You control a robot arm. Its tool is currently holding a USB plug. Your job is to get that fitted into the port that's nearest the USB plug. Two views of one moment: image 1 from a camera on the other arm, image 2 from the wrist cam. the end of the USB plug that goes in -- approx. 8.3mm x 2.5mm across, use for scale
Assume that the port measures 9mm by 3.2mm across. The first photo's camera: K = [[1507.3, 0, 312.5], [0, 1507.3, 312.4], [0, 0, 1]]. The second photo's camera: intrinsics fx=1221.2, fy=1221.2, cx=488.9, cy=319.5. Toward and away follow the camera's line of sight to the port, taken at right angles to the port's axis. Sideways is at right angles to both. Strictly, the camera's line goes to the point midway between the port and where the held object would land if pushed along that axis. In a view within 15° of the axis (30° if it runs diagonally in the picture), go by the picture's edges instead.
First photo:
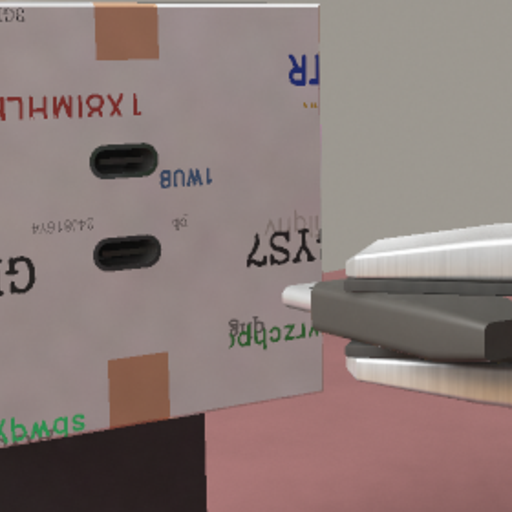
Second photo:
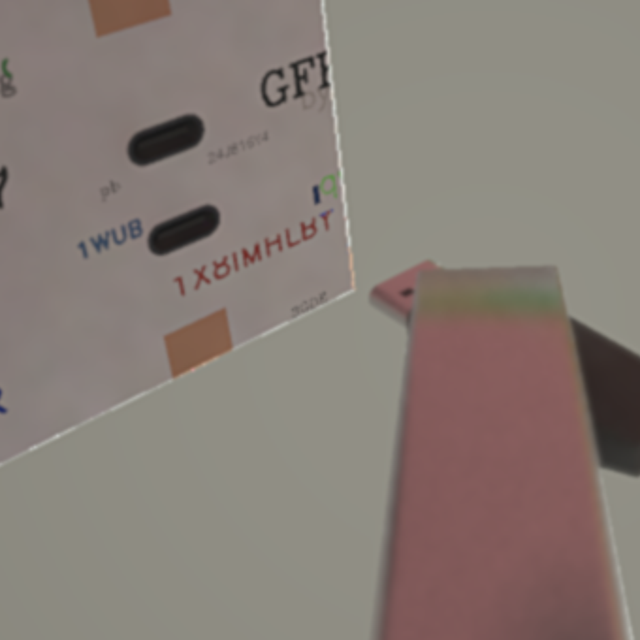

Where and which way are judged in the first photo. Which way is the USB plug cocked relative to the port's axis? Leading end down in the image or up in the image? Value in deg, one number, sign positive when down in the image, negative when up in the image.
0

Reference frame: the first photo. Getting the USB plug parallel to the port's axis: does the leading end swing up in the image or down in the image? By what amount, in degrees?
0°

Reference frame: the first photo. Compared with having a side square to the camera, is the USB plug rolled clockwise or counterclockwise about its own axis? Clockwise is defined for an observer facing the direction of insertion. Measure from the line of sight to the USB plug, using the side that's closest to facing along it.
counterclockwise

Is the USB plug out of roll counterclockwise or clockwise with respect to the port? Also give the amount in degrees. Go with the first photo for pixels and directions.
0°

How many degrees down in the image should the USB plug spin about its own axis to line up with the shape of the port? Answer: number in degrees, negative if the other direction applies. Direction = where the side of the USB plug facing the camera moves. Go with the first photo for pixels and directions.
0

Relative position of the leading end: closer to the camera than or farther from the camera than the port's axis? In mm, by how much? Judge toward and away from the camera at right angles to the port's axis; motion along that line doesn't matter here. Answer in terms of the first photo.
0 mm
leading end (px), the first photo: (311, 293)
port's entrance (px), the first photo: (127, 252)
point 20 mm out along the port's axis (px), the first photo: (203, 269)
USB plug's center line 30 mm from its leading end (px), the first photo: (490, 333)
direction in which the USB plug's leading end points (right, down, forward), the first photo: [-0.57, -0.14, 0.81]
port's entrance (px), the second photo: (166, 139)
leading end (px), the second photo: (400, 282)
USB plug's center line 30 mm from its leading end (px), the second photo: (634, 424)
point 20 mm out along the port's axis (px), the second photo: (261, 198)
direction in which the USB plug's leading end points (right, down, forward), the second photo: [-0.68, -0.41, 0.61]
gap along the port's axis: 44 mm
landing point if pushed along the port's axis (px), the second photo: (167, 139)
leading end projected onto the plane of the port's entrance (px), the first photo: (127, 253)
